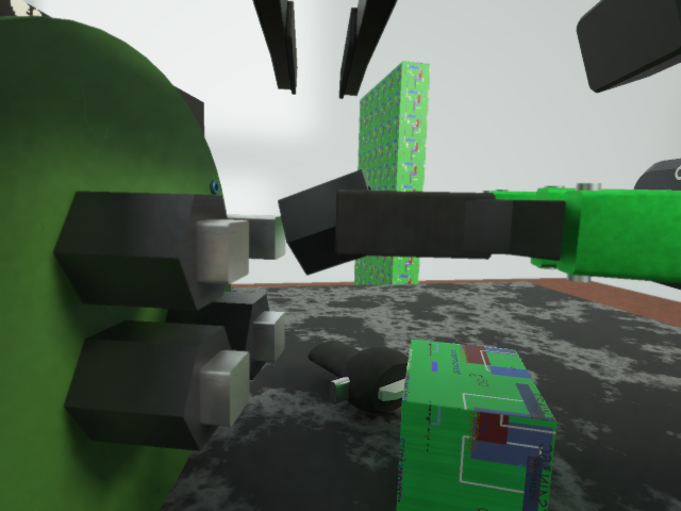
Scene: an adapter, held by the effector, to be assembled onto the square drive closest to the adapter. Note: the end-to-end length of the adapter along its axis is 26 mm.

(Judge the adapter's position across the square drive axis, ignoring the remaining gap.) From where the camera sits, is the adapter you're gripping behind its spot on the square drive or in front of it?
Behind
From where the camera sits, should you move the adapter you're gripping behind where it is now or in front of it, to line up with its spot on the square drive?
In front
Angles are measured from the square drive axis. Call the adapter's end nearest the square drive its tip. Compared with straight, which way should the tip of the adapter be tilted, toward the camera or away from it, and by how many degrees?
Toward the camera, 4°
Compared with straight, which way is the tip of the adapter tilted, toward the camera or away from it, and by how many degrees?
Away from the camera, 4°
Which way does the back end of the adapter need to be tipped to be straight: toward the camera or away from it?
The back end needs to be tipped away from the camera.
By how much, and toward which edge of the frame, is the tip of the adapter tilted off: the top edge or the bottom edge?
21° toward the bottom edge
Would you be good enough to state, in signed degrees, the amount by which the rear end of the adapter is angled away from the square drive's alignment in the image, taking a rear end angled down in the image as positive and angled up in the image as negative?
-21°
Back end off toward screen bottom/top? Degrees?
Toward screen top, 21°
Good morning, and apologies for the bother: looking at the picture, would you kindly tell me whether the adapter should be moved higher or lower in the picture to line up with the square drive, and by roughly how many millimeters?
Lower, by 0.8 mm
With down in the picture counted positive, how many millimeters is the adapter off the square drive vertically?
-0.8 mm
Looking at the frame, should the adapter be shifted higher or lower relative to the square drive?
Lower
